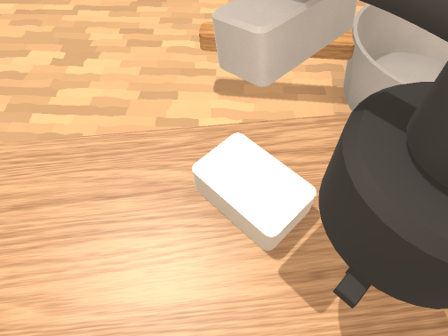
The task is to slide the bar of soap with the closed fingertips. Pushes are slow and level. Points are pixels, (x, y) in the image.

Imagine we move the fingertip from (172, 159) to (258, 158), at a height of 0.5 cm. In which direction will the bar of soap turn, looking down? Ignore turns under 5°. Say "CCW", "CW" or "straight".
CW
